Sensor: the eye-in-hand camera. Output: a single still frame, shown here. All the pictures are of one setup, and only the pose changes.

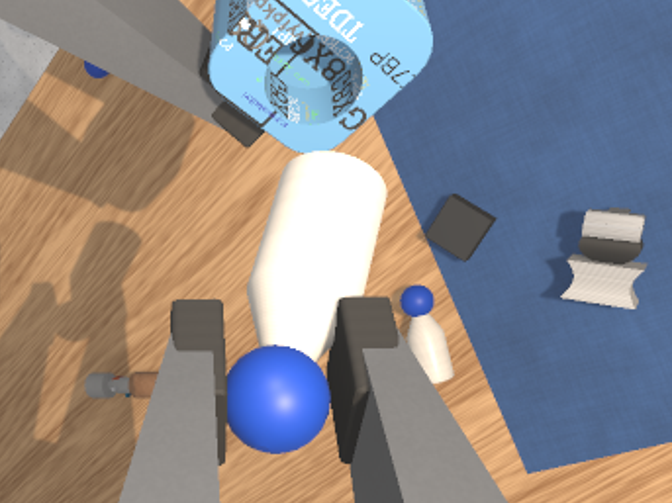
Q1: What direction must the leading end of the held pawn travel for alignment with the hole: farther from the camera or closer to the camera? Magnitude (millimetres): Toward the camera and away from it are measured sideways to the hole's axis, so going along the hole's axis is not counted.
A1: closer, 5.2 mm
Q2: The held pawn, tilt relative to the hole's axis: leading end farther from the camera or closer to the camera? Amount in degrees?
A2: closer, 14°

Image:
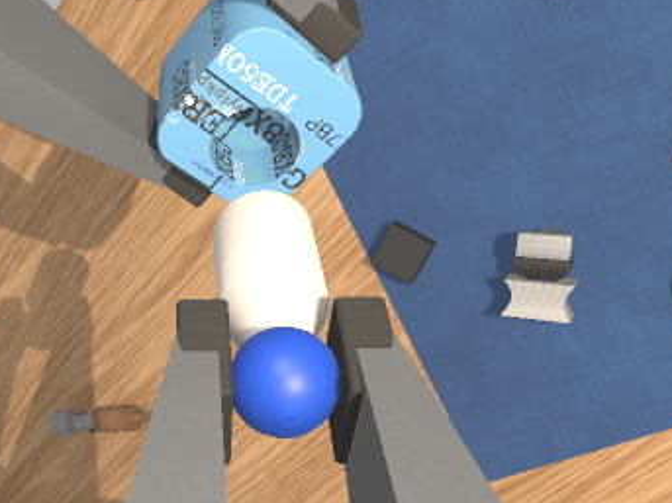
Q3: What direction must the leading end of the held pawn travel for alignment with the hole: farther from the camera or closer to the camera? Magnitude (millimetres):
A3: closer, 2.7 mm
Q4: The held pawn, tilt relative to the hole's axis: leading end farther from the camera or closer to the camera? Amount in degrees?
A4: farther, 7°
